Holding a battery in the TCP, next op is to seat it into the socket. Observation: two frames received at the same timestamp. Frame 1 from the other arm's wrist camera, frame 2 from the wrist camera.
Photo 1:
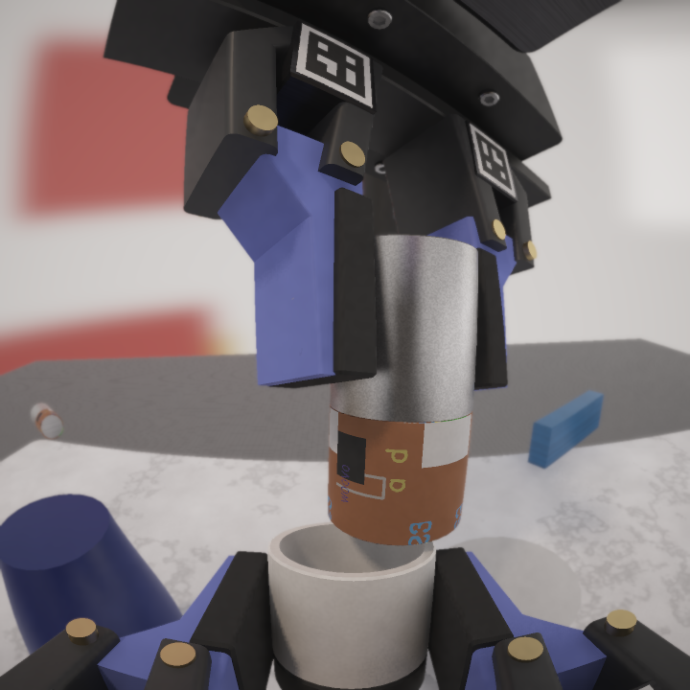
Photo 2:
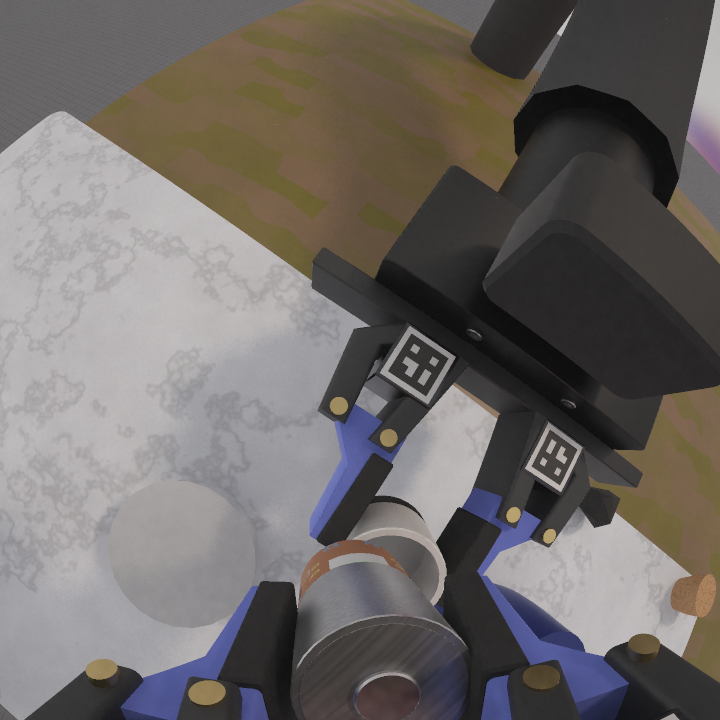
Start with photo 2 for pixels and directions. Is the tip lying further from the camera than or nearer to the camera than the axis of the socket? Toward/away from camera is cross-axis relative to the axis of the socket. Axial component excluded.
nearer
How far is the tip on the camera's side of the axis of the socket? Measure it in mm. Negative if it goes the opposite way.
2
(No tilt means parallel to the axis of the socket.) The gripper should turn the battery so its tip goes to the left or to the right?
So the tip goes to the right.
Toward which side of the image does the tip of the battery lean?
Left
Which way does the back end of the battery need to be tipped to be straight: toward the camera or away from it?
The back end needs to be tipped away from the camera.
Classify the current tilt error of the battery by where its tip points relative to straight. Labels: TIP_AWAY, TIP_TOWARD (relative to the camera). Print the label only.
TIP_AWAY
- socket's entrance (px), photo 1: (352, 544)
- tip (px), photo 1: (394, 512)
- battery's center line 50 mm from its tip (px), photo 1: (405, 249)
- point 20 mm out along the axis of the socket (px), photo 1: (353, 439)
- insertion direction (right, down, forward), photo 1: [-0.01, 0.99, -0.15]
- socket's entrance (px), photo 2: (388, 581)
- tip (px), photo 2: (352, 588)
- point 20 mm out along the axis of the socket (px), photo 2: (396, 621)
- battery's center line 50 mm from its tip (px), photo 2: (386, 695)
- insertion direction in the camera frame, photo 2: [-0.02, 0.05, 1.00]
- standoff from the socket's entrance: 5 mm
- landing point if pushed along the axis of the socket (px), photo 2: (352, 579)
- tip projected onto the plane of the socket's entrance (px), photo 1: (393, 536)
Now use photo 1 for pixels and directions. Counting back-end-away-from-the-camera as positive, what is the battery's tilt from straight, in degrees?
-11 degrees
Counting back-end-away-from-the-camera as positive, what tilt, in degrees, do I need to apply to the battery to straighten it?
11 degrees
